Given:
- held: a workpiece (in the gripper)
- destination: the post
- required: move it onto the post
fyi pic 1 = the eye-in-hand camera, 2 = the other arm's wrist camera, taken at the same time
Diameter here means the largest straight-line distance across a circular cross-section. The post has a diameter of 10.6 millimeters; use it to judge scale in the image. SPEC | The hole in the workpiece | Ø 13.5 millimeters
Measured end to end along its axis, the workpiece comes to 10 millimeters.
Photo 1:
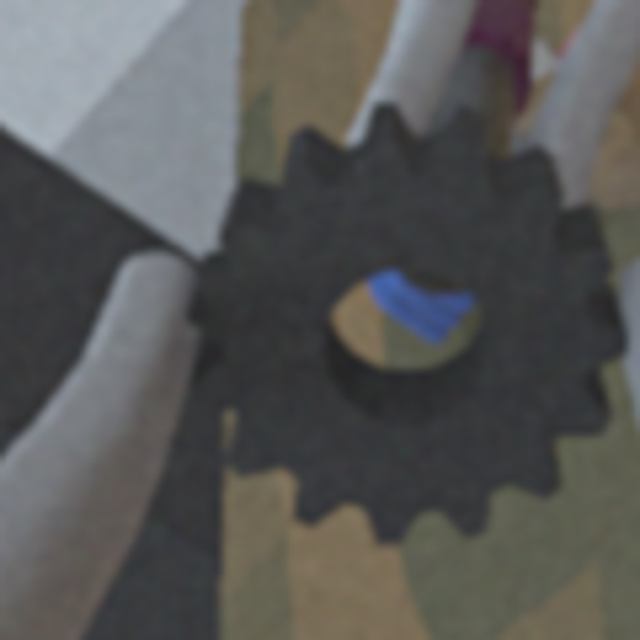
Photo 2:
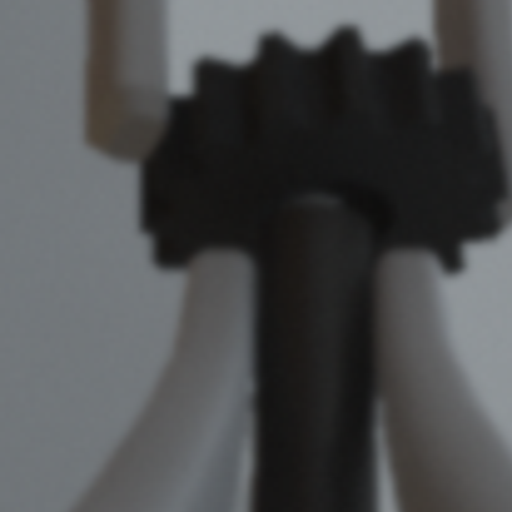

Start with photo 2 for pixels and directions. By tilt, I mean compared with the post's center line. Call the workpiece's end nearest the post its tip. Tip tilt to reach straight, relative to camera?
2° toward the camera.
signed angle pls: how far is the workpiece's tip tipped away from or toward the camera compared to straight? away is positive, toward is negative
+2°
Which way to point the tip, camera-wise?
Toward the camera.
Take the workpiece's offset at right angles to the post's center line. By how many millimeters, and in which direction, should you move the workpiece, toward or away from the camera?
4.3 mm toward the camera
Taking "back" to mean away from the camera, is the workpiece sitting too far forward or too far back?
too far back
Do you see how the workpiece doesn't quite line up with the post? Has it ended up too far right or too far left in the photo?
It's ended up too far right.
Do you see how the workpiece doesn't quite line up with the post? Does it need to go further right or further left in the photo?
It needs to go further left.
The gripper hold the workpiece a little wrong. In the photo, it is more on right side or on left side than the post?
Right side
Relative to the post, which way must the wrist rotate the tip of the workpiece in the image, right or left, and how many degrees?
Left, 4 degrees
